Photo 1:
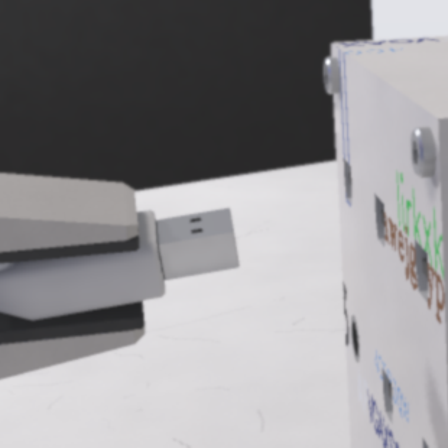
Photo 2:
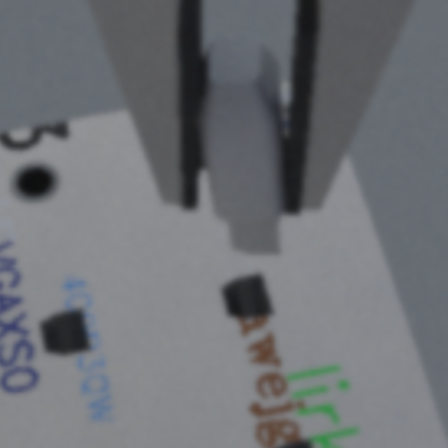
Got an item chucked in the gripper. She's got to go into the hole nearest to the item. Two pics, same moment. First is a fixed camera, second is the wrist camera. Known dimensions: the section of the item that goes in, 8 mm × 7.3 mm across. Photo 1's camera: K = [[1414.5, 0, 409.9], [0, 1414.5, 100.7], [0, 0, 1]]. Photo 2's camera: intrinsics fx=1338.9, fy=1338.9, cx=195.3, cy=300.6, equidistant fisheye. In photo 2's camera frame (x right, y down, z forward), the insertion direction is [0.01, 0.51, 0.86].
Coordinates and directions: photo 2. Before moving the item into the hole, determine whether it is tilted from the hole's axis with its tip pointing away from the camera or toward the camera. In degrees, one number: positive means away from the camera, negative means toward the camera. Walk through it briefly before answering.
Tip at (256, 233)
30 mm back along its center line: (240, 102)
If it were straight, that would be at (263, 105)
The difference has a component of 3.3 px away from the camera
At about 5.92 px/mm, that's 3.3 / 5.92 = 0.6 mm
Its tail end leans asin(0.6 / 30) = 1° that way, so its tip points toward the camera
So: -1
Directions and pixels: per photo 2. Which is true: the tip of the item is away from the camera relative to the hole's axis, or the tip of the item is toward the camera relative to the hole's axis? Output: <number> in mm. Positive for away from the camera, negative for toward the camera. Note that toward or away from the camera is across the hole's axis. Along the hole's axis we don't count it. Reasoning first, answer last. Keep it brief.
Photo 2: tip at (256, 233), hole at (246, 297)
Photo 1: tip at (235, 239), hole at (380, 221)
Let g be the gap along the axis, d the offset away from photo 2's camera, and s the offset to the right in photo 2
s ≈ 1.1 mm
In photo 2 it looks 9.5 mm out along the axis: 0.52 g + 0.86 d = 9.5
In photo 1 it looks 23.2 mm out along the axis: 0.98 g + 0.15 d - 0.09 s = 23.2
Solving: g = 24.3 mm, d = -3.7 mm
So: -3.7
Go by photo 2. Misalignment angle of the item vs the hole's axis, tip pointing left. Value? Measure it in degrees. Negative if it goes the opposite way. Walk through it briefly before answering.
Tip at (256, 233)
30 mm back along its center line: (240, 102)
If it were straight, that would be at (263, 105)
The difference has a component of 23.9 px left
At about 7.68 px/mm, that's 23.9 / 7.68 = 3.1 mm
Its tail end leans asin(3.1 / 30) = 6° that way, so its tip points right
So: -6
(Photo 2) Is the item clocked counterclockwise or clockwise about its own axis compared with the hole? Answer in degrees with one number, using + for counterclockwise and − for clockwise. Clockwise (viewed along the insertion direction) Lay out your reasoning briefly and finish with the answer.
Across its tip, its midline runs from (232, 234) to (281, 233)
Matched to the hole, that would run from (233, 239) to (280, 228)
So it's rolled about 15° clockwise
So: -15
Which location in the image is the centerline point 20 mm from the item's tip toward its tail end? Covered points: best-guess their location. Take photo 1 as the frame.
(108, 260)
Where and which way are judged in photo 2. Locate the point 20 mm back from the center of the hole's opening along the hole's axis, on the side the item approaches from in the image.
(249, 230)
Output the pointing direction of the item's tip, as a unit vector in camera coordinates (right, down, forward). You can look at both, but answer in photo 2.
[0.11, 0.53, 0.84]
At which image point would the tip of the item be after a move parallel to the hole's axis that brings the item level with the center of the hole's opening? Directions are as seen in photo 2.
(252, 316)
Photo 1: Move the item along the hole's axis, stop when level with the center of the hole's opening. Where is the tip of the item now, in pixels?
(384, 225)
